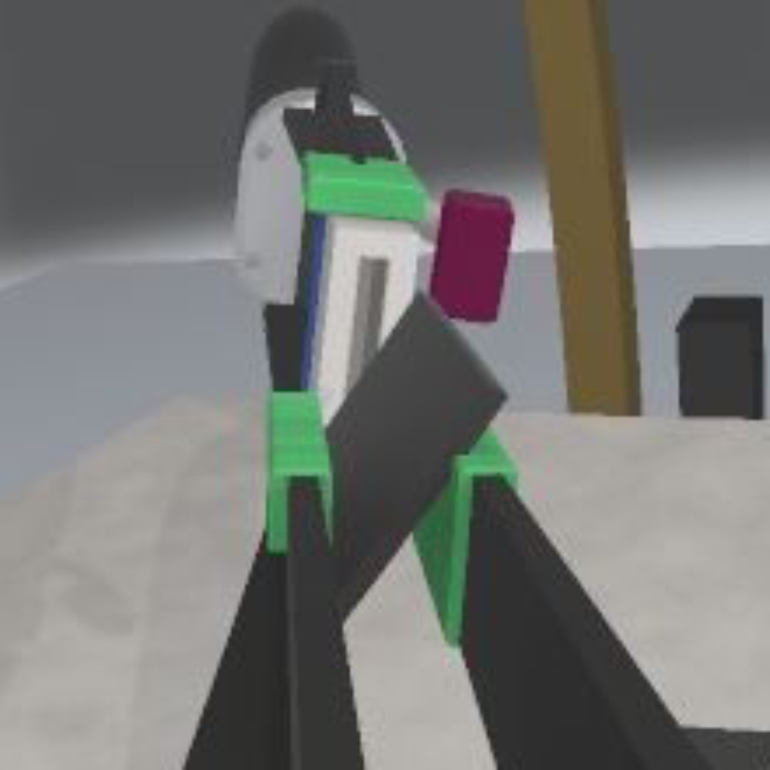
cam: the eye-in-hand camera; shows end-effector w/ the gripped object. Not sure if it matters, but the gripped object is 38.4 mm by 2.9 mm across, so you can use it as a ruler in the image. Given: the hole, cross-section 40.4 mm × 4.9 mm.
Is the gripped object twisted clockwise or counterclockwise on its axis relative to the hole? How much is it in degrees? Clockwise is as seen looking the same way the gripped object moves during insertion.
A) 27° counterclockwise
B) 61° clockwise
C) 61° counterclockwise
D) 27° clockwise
D
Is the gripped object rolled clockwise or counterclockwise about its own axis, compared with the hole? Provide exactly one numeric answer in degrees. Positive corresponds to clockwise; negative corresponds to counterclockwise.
27
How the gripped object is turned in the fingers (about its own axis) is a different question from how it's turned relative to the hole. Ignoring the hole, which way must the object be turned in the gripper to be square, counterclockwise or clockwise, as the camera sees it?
It must be turned counterclockwise in the gripper.
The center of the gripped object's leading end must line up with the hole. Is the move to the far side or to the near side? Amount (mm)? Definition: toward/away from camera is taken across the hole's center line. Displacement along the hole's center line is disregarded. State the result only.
far side, 1.9 mm
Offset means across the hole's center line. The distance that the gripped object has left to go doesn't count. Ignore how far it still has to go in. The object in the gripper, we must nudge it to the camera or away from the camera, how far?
Away from the camera, 1.9 mm.
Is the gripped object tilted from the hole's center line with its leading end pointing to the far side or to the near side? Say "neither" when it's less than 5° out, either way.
neither
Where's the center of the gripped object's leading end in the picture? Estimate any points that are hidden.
(359, 393)
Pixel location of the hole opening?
(361, 371)
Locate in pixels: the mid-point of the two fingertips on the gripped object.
(367, 470)
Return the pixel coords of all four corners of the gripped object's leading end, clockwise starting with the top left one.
(418, 289), (433, 298), (301, 491), (286, 483)
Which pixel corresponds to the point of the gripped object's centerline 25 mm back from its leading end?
(375, 444)
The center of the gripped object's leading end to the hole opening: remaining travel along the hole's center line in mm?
17.8 mm
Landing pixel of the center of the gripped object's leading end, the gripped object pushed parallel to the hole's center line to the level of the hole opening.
(350, 364)
